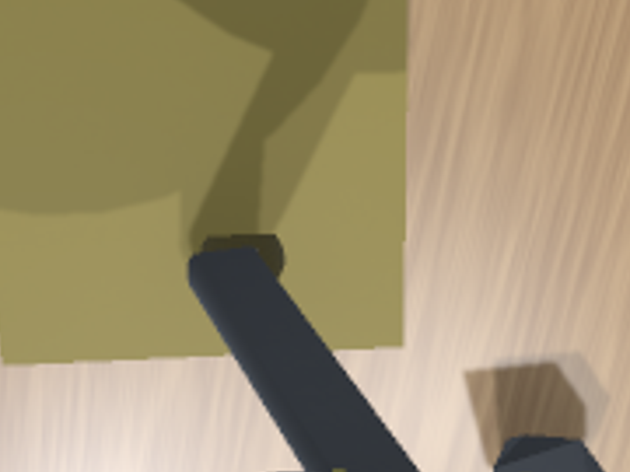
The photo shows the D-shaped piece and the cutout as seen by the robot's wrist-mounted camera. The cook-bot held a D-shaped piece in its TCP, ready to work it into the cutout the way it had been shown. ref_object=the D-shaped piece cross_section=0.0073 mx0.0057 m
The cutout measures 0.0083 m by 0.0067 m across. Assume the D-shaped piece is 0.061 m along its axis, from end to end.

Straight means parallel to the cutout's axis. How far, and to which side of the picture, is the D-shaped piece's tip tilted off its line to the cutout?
14° to the left
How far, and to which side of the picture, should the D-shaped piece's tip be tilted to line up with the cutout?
14° to the right
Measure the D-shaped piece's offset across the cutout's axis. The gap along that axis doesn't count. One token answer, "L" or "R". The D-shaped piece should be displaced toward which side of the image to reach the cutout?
R
